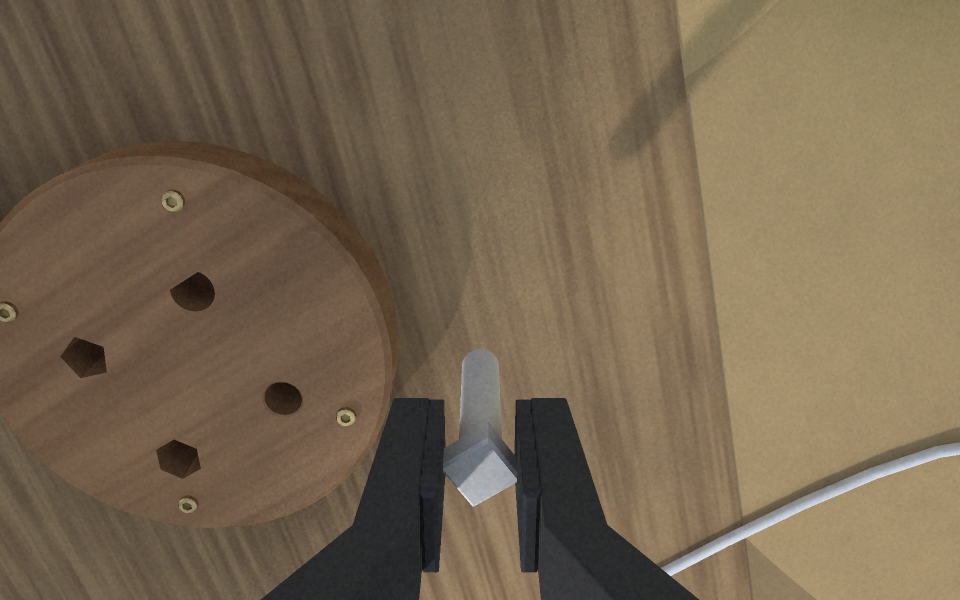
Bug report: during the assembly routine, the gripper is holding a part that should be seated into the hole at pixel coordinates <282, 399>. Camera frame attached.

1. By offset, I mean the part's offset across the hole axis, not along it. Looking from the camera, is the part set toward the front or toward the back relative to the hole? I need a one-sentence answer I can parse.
It is set toward the front.
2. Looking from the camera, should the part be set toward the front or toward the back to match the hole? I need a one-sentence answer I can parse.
It should be set toward the back.
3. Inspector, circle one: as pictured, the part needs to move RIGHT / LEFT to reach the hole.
Left
